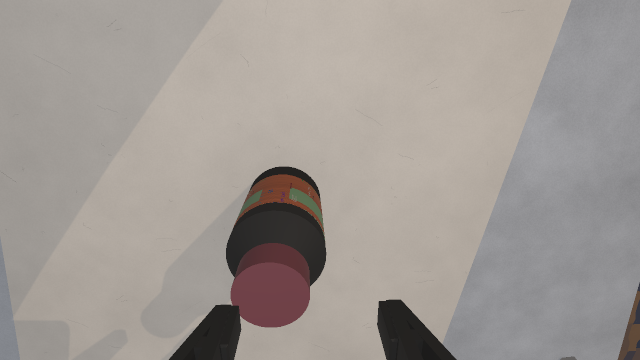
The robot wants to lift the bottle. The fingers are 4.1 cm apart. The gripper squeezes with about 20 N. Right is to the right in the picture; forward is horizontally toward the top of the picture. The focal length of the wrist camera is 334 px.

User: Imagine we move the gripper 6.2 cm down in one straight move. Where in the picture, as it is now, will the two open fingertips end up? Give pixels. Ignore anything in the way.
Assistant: (264, 221) and (351, 219)

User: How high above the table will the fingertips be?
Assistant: 4.1 cm

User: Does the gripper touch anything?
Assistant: Yes

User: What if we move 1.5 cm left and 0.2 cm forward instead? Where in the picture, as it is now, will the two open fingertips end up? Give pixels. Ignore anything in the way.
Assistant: (188, 312) and (328, 307)

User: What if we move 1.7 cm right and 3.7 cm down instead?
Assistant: (299, 248) and (400, 246)

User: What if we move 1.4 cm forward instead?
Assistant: (236, 277) and (380, 273)

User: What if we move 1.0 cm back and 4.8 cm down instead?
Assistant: (262, 256) and (354, 253)
